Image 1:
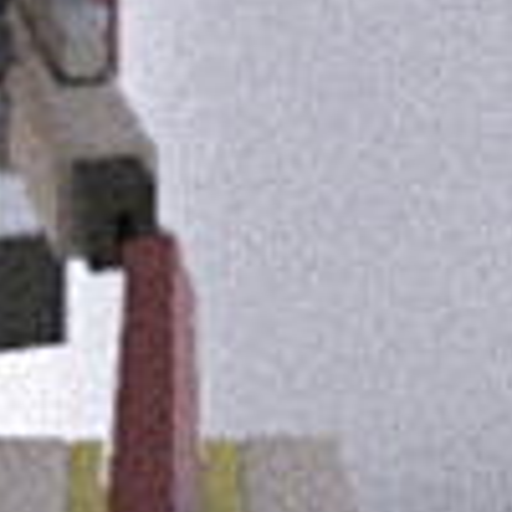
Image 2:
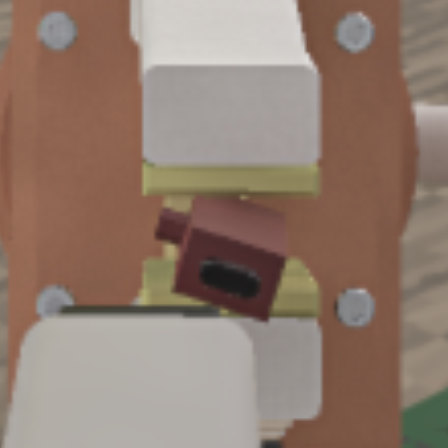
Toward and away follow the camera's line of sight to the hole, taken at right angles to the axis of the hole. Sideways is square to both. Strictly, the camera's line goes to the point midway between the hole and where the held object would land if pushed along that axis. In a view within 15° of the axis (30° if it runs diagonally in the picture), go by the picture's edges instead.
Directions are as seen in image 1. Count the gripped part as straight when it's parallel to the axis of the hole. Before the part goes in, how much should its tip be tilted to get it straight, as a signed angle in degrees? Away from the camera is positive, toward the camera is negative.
-8°
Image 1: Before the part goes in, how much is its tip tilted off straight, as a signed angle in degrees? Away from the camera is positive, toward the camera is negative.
+8°
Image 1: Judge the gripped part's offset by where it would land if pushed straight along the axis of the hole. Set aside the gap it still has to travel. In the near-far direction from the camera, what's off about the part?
It's too near the camera.
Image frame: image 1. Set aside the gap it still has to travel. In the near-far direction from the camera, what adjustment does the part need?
Move it farther from the camera.
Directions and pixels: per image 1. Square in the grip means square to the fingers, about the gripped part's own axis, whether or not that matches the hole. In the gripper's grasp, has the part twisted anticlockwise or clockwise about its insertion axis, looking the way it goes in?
Anticlockwise
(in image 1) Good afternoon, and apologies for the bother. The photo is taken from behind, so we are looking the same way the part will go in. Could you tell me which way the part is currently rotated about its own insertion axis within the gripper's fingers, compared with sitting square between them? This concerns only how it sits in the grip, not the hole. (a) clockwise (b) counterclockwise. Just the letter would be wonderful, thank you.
b
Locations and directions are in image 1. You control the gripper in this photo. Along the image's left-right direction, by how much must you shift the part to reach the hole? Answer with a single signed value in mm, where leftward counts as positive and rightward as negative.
+2 mm
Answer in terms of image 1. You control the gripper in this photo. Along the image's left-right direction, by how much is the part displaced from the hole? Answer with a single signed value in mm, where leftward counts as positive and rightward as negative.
-2 mm
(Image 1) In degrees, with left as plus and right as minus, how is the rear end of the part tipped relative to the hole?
+14°
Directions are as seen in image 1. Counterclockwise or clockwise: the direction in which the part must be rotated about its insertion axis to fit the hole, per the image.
clockwise
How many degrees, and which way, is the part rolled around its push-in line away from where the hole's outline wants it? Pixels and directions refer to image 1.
17° counterclockwise.
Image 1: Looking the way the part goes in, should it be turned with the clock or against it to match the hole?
With it
